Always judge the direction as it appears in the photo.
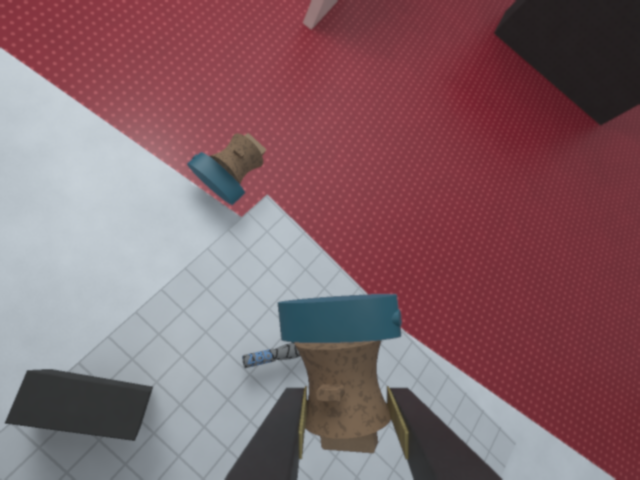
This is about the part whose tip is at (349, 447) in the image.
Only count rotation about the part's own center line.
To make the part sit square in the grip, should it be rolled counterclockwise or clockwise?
Counterclockwise
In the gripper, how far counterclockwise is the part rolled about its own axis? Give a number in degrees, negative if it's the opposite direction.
-19
